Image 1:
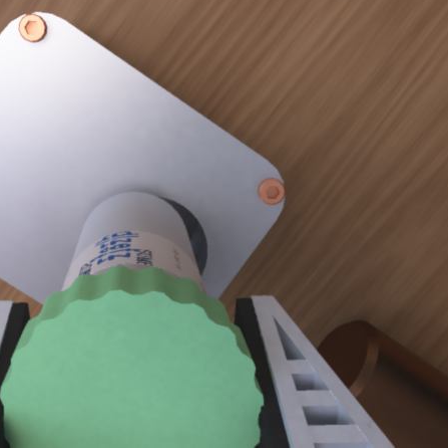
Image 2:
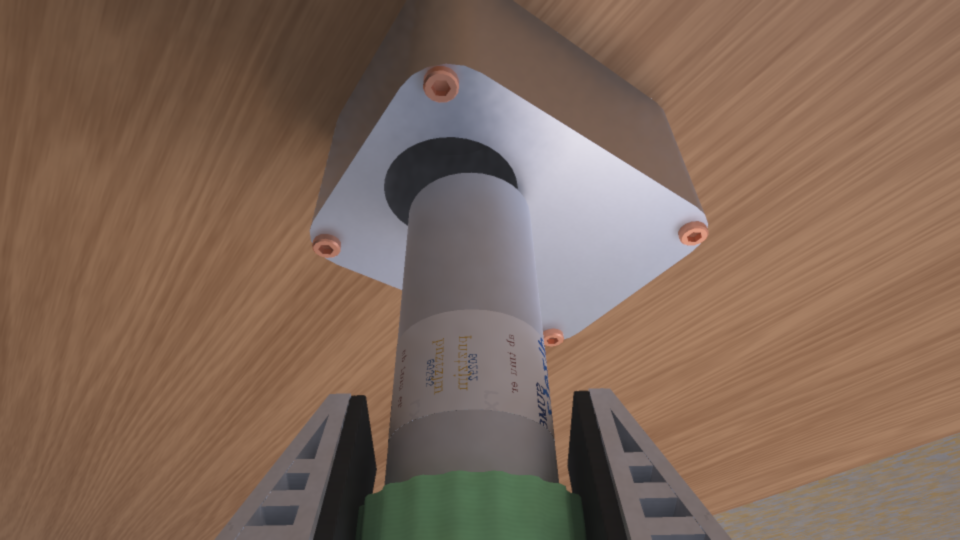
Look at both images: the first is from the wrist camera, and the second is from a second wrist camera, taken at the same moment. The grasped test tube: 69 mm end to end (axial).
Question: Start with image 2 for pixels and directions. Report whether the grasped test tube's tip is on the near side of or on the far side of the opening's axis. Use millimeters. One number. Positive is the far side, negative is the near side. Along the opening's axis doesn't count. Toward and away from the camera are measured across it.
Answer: +3.4
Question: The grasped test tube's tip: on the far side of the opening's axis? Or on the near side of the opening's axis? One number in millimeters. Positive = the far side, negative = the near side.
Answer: +3.4
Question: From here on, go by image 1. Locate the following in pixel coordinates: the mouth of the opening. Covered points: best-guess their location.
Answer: (150, 252)
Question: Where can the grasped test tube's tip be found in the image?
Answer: (134, 243)
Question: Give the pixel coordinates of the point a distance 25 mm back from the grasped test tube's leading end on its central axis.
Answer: (133, 281)
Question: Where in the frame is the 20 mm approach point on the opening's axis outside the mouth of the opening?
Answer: (152, 281)
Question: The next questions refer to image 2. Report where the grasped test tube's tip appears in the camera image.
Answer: (469, 216)
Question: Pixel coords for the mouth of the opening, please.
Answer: (451, 192)
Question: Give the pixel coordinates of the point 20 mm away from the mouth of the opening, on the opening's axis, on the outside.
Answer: (449, 263)
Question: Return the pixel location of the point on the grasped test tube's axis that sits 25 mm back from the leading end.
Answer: (470, 311)
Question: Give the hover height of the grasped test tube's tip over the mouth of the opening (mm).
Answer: 3.8
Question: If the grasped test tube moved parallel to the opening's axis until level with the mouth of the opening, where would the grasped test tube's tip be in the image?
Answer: (469, 204)
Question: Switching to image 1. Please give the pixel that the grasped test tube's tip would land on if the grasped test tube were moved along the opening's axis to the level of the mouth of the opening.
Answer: (134, 238)
